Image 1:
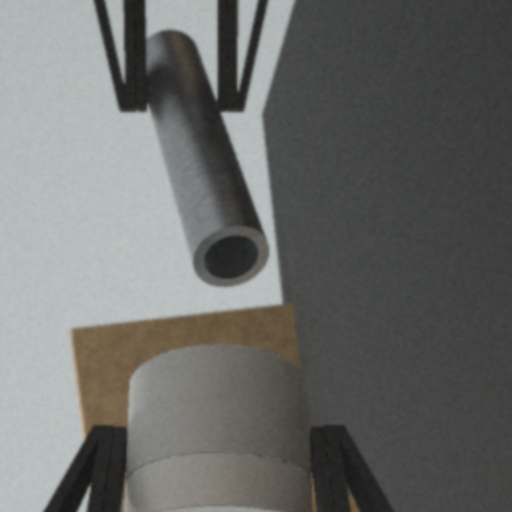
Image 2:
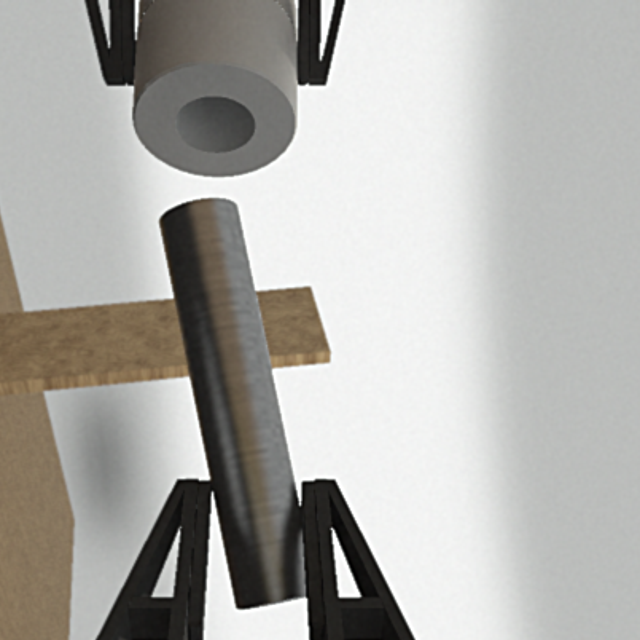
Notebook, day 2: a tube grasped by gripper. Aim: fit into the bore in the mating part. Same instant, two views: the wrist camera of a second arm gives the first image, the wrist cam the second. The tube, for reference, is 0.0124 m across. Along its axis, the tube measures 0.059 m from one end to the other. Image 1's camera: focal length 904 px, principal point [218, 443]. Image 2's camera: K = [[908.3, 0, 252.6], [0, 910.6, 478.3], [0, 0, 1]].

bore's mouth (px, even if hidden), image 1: [218, 386]
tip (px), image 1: [231, 257]
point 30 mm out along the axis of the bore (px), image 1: [218, 225]
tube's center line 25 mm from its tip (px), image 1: [201, 163]
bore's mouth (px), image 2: [215, 125]
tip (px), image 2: [198, 215]
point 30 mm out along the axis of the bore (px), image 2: [211, 285]
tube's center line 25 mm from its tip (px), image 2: [231, 374]
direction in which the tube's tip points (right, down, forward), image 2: [-0.20, -0.98, 0.09]
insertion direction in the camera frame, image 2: [0.00, -0.94, 0.34]
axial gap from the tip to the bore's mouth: 20.5 mm
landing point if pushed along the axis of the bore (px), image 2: [201, 106]
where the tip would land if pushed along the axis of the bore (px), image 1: [232, 373]

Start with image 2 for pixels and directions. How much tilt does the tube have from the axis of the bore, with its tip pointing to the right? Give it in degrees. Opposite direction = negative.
-13

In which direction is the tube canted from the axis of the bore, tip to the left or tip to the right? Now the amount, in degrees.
13° left

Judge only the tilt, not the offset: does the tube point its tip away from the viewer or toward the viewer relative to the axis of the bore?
toward

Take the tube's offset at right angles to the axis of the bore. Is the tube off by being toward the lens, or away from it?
Toward the lens, 4.2 mm.

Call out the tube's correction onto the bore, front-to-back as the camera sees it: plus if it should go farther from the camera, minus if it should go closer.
+4.2 mm

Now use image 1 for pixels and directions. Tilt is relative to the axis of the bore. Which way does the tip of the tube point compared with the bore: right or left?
Right

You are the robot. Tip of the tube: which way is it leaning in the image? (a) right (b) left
a
